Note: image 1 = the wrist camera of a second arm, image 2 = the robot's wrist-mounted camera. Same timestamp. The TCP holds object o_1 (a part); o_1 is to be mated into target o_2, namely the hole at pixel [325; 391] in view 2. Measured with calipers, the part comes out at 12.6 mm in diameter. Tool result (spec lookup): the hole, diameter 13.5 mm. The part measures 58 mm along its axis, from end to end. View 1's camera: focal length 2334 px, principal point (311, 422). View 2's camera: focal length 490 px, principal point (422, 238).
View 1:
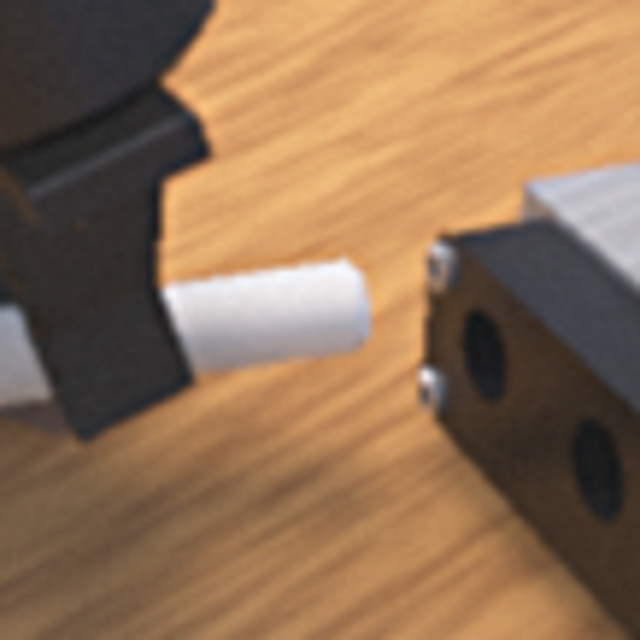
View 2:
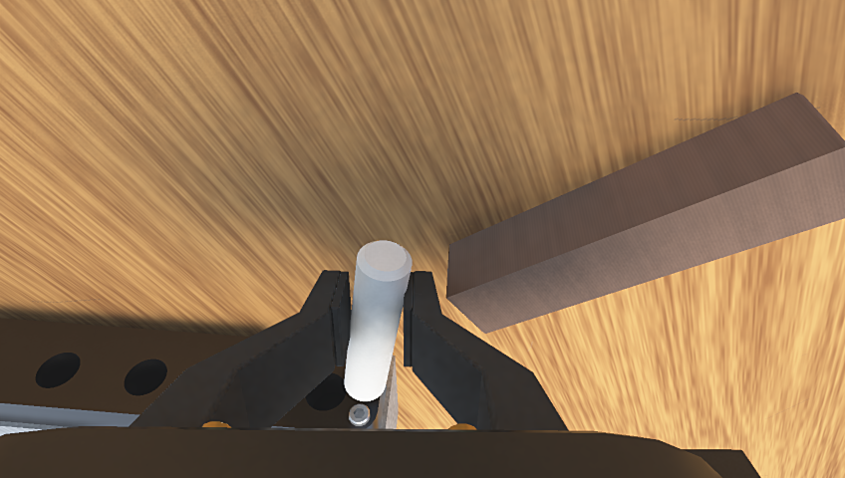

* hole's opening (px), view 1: (484, 355)
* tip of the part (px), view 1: (360, 306)
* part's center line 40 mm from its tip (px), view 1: (75, 346)
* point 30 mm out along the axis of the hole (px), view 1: (282, 396)
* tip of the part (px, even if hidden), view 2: (364, 384)
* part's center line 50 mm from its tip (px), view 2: (381, 278)
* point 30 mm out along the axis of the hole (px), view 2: (312, 341)
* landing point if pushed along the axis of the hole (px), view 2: (367, 402)
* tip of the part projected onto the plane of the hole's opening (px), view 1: (438, 291)

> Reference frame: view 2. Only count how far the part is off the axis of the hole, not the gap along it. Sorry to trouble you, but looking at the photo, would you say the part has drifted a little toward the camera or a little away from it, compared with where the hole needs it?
toward

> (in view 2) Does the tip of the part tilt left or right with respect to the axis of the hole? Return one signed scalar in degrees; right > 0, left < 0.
-9

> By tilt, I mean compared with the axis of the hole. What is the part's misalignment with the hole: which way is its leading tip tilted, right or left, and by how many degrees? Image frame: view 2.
Left, 9 degrees

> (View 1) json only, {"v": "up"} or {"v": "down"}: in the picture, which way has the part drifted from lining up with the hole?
{"v": "up"}
